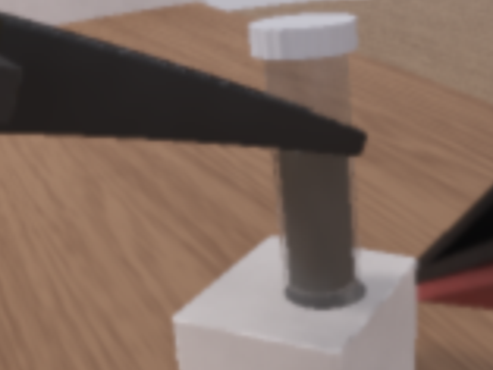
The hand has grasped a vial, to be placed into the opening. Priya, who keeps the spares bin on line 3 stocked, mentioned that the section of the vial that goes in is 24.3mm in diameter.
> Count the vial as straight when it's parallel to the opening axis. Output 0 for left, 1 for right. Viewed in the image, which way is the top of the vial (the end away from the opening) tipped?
0
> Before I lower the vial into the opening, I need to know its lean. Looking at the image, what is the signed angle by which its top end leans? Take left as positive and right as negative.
2°
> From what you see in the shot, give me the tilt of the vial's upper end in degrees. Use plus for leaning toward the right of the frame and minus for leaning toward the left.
-2°
